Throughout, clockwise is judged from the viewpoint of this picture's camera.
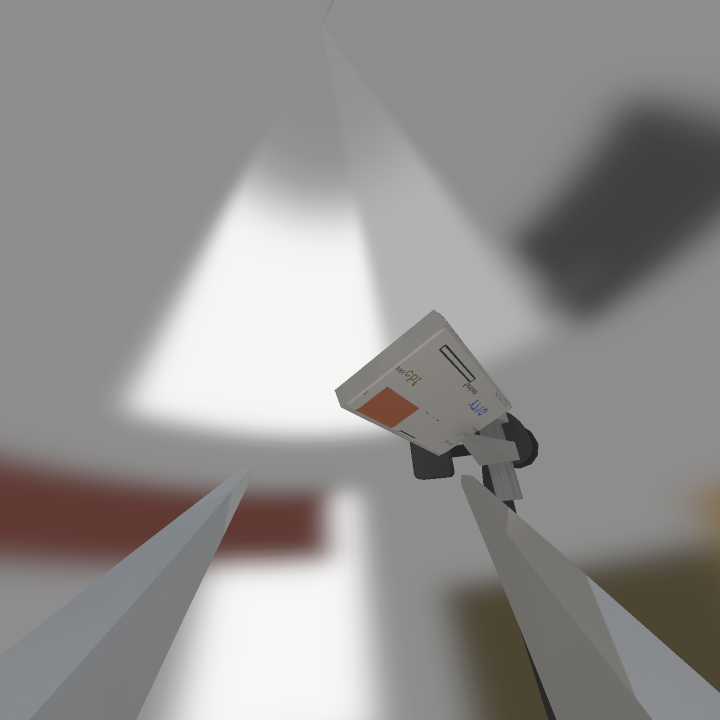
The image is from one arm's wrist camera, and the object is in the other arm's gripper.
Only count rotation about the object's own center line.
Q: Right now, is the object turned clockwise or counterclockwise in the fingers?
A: Counterclockwise
